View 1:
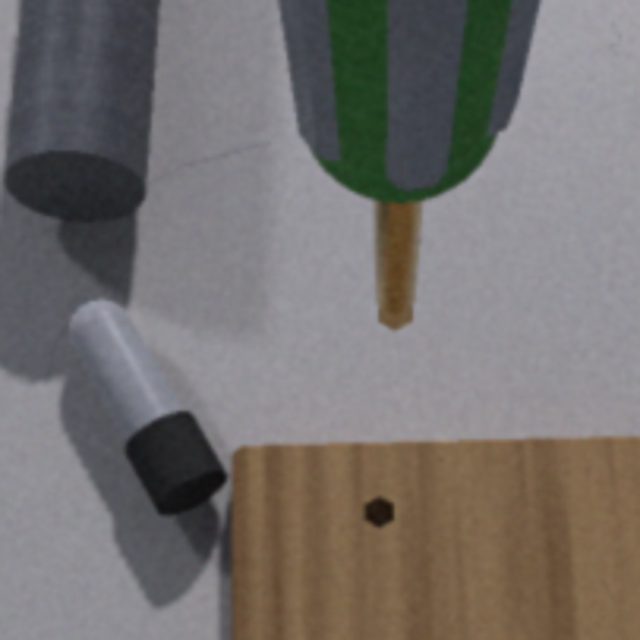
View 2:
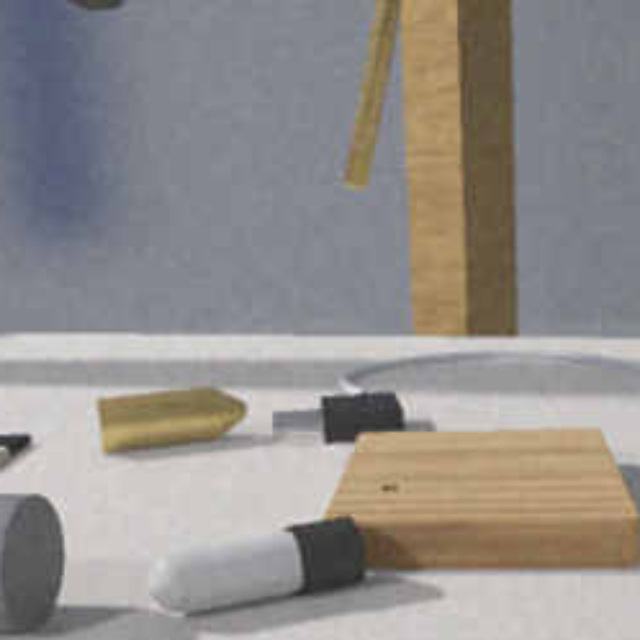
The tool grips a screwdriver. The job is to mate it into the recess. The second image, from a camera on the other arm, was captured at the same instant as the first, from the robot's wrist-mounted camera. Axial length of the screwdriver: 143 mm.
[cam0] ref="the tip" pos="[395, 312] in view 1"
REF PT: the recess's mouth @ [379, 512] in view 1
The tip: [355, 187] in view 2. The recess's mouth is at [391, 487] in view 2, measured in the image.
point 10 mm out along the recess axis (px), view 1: [380, 490]
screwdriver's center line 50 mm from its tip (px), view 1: [398, 206]
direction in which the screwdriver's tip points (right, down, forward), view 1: [0.05, 0.07, 1.00]
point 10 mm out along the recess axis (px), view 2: [389, 442]
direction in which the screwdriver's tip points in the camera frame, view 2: [-0.18, 0.95, 0.27]
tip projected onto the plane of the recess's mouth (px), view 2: [371, 486]
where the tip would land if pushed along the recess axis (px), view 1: [384, 485]

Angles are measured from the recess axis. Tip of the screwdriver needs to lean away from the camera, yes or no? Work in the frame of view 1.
No

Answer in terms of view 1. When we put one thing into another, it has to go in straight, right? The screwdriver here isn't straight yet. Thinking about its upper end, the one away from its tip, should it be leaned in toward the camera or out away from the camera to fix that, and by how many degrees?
Out away from the camera, 13.9 degrees.

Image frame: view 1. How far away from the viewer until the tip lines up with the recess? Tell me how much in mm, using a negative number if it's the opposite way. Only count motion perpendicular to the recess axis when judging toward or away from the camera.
-4.5
